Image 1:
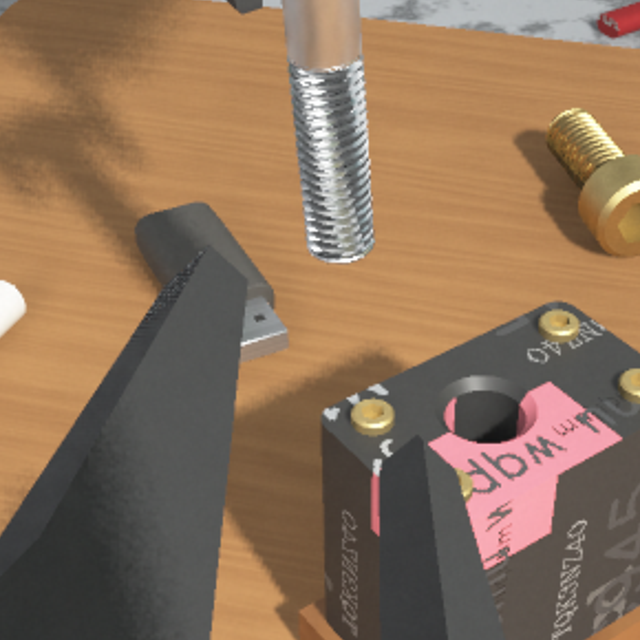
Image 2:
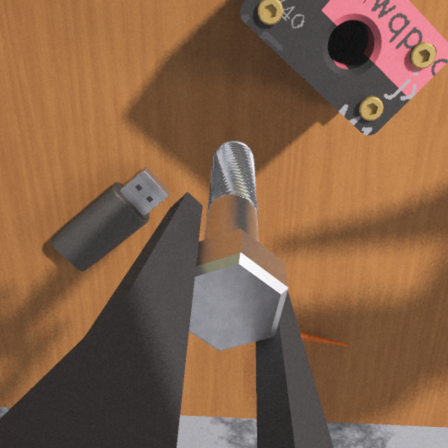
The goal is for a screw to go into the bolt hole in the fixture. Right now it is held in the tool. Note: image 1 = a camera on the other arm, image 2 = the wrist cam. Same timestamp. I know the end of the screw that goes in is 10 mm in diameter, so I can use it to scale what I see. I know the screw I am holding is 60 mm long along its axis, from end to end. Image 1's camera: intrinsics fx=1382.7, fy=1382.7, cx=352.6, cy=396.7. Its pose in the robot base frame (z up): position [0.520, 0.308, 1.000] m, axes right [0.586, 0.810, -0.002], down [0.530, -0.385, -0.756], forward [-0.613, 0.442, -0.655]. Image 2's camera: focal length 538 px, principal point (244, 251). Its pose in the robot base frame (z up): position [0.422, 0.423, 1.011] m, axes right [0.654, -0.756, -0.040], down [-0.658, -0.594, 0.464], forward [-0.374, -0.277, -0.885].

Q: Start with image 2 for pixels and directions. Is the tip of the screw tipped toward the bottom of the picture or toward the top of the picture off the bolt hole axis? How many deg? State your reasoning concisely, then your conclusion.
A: Tip at (233, 159)
50 mm back along its center line: (230, 271)
If it were straight, that would be at (215, 258)
The difference has a component of 13.4 px toward the bottom of the picture
At about 5.48 px/mm, that's 13.4 / 5.48 = 2.4 mm
Its back end leans asin(2.4 / 50) = 3° that way, so its tip points toward the top of the picture
Answer: 3° up
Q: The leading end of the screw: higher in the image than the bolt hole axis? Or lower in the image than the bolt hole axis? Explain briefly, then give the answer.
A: Tip at (233, 159), bolt hole at (351, 45)
Gap along the axis ≈ 3.6 mm
Pushed straight in, it lands at (234, 155)
Its miss has a component of 110.1 px toward the bottom of the picture
Scale that way ≈ 4.32 px/mm
Offset = 110.1 / 4.32 = 25.5 mm
Answer: lower
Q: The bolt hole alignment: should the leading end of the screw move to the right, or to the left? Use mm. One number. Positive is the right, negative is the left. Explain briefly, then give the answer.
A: Tip at (233, 159), bolt hole at (351, 45)
Gap along the axis ≈ 3.6 mm
Pushed straight in, it lands at (234, 155)
Its miss has a component of 112.7 px to the left
Scale that way ≈ 4.27 px/mm
Offset = 112.7 / 4.27 = 26.4 mm
Answer: +26.4
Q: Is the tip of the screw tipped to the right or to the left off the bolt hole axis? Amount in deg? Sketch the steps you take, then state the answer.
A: Tip at (233, 159)
50 mm back along its center line: (230, 271)
If it were straight, that would be at (215, 258)
The difference has a component of 14.4 px to the right
At about 6.25 px/mm, that's 14.4 / 6.25 = 2.3 mm
Its back end leans asin(2.3 / 50) = 3° that way, so its tip points to the left
Answer: 3° left
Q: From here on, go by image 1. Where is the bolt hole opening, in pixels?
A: (486, 408)
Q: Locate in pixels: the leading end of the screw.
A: (340, 245)
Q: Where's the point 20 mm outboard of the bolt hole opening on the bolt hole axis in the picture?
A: (496, 282)
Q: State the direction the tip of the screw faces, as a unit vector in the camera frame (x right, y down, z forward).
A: [0.06, 0.73, 0.68]
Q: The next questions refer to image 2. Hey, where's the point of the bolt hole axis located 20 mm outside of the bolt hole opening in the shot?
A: (366, 58)
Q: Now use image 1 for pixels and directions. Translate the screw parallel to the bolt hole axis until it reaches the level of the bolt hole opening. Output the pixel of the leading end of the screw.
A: (340, 265)
